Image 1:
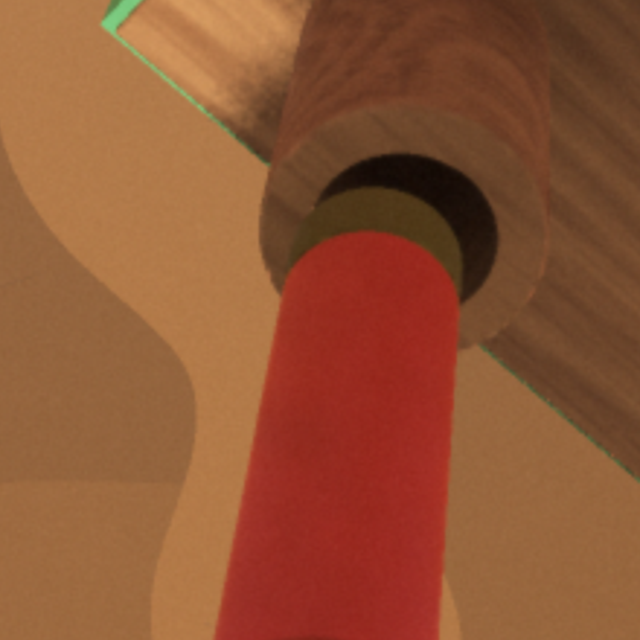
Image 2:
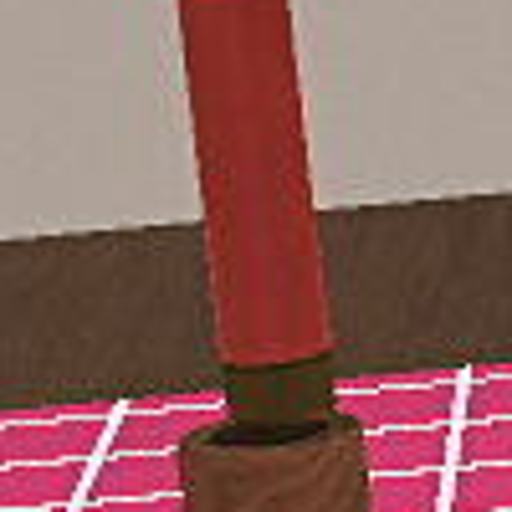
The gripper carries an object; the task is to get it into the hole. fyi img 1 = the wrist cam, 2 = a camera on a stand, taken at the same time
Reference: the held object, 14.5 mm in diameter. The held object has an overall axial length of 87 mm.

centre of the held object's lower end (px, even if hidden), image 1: (376, 259)
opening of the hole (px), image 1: (402, 239)
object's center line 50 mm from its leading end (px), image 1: (328, 625)
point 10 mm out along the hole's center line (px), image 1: (396, 297)
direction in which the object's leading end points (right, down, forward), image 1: [0.09, -0.54, 0.84]
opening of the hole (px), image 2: (268, 432)
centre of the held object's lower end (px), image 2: (283, 415)
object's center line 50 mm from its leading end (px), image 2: (238, 43)
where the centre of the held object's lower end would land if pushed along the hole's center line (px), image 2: (285, 431)
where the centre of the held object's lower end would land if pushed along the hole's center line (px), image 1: (378, 246)
